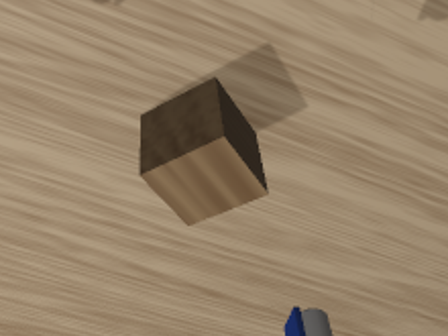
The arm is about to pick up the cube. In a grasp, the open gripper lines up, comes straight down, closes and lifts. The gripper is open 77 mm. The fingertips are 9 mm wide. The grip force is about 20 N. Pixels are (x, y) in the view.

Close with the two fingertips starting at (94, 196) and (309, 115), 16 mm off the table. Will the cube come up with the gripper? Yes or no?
Yes
